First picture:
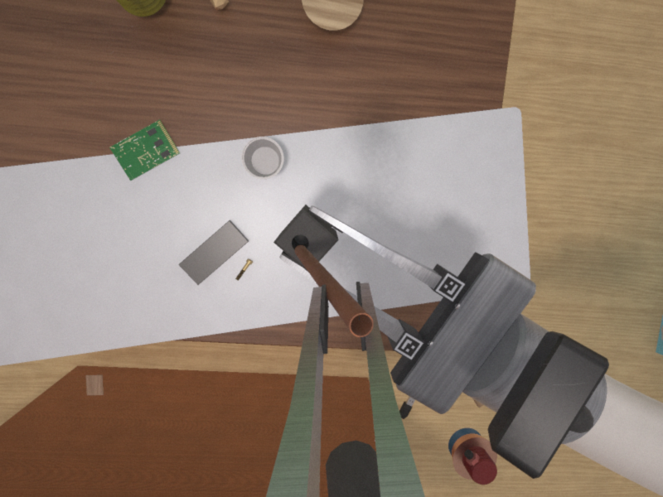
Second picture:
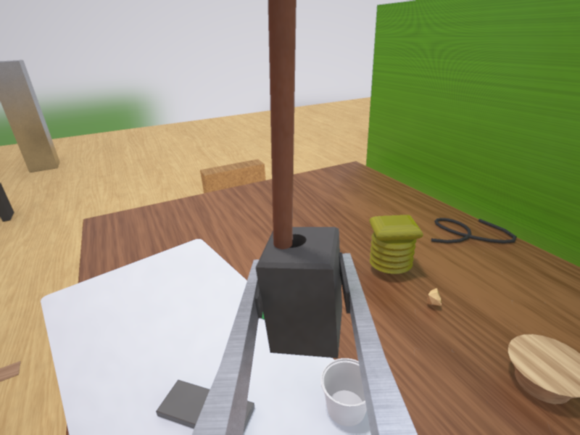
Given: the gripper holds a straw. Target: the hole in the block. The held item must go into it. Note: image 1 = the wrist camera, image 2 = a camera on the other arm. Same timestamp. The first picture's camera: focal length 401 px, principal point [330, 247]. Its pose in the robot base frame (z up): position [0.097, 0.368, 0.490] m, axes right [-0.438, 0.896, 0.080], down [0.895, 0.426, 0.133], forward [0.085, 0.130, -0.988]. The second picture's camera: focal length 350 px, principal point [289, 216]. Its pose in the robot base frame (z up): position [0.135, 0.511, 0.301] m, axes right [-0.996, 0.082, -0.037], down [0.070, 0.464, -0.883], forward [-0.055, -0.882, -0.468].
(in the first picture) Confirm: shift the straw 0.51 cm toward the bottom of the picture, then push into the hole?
No. That move goes the wrong way. Tilt the straw's back end 11° left, pivoting on its tip. Shift the straw 0.51 cm toward the top of the picture. Then push it straight in.
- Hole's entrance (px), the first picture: [300, 243]
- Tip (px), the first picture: [300, 250]
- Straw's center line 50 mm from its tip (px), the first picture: [312, 265]
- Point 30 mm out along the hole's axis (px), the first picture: [297, 251]
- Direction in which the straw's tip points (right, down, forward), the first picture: [-0.20, -0.15, 0.97]
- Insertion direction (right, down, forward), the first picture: [-0.02, -0.17, 0.99]
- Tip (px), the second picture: [282, 243]
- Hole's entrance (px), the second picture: [292, 240]
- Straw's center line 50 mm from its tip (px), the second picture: [282, 128]
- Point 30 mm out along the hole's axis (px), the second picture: [285, 174]
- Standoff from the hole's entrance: 0.09 cm
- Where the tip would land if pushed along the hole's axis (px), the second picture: [282, 244]
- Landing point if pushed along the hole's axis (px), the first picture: [300, 250]

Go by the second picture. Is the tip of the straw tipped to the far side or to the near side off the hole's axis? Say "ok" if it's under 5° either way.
Far side

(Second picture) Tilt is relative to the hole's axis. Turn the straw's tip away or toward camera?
toward

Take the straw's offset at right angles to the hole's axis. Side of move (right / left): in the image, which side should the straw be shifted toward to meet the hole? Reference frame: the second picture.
Right
